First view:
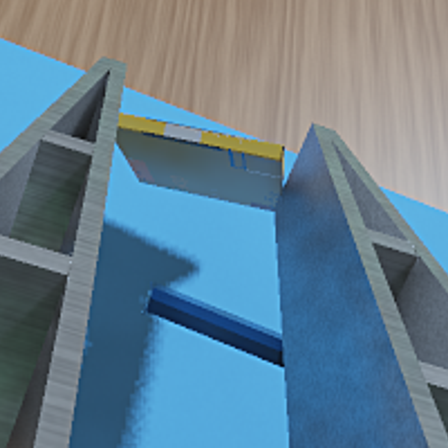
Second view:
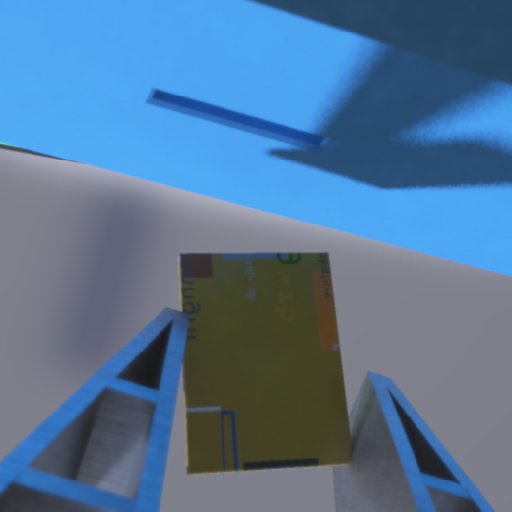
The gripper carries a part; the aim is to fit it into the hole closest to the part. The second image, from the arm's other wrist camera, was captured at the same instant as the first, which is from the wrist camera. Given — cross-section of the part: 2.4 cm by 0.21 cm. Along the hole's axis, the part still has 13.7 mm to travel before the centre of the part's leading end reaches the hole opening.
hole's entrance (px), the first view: [221, 328]
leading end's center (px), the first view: [210, 191]
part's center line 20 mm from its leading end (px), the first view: [200, 159]
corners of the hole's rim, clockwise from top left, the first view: [154, 286], [297, 345], [291, 370], [145, 310]
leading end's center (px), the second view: [254, 254]
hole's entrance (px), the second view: [240, 121]
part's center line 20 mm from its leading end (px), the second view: [264, 383]
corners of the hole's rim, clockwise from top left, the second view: [155, 90], [328, 140], [318, 150], [150, 102]
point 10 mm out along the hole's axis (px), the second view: [228, 185]
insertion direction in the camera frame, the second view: [0.17, -0.91, 0.38]
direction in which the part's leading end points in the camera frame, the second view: [-0.07, -0.91, 0.40]
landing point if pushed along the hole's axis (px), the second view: [267, 176]
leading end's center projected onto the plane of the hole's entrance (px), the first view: [198, 210]
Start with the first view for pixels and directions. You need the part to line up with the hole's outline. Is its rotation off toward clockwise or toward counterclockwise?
It's off toward counterclockwise.
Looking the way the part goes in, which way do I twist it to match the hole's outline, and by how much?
Clockwise, 6°
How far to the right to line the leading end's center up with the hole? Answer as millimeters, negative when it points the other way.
4
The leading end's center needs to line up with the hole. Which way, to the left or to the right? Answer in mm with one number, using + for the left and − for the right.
-4
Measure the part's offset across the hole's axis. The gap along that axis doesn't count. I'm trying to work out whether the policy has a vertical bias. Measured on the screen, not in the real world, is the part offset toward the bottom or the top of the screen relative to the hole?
Top
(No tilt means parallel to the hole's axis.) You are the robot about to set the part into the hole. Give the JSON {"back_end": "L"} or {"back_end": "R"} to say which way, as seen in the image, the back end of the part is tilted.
{"back_end": "L"}
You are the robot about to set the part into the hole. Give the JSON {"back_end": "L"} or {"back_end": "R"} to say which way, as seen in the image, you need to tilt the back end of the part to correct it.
{"back_end": "R"}
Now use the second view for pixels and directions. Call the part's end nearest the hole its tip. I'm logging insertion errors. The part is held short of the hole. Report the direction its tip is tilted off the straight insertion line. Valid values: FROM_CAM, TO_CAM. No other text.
FROM_CAM
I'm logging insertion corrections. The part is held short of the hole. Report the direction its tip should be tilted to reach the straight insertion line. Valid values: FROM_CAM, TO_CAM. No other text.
TO_CAM
